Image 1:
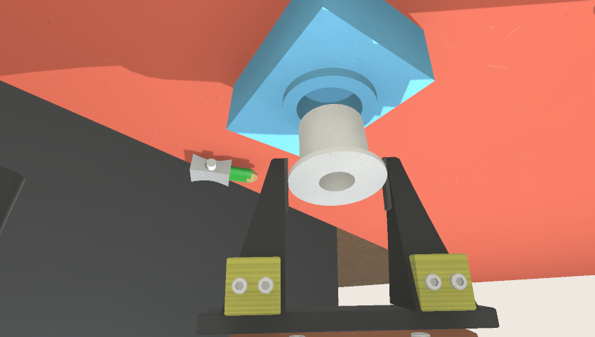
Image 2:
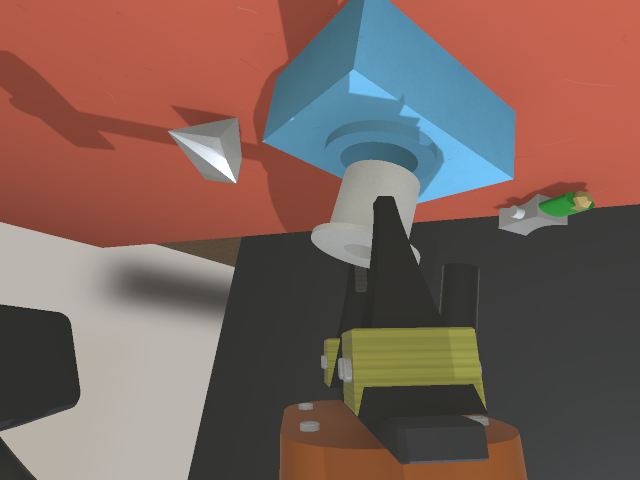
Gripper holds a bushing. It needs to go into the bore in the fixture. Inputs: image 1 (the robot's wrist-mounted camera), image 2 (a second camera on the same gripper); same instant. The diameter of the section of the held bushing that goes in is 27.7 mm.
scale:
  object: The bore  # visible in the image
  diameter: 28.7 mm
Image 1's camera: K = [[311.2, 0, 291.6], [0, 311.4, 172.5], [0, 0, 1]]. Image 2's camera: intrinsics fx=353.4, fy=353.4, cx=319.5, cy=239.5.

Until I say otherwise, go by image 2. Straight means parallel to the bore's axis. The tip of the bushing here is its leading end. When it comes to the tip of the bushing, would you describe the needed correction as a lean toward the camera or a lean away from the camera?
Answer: Toward
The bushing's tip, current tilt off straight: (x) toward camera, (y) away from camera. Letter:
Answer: y
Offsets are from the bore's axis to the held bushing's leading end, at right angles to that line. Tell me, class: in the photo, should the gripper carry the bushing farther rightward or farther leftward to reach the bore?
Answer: It should carry it farther leftward.
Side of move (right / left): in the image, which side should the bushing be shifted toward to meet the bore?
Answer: Left
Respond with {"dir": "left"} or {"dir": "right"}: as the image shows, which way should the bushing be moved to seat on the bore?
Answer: {"dir": "left"}
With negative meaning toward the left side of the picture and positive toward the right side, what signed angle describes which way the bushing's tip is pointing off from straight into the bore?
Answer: +7°
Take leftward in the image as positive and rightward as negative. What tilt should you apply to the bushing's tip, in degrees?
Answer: 7°
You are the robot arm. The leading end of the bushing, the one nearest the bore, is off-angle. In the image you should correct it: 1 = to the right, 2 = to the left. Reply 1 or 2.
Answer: 2
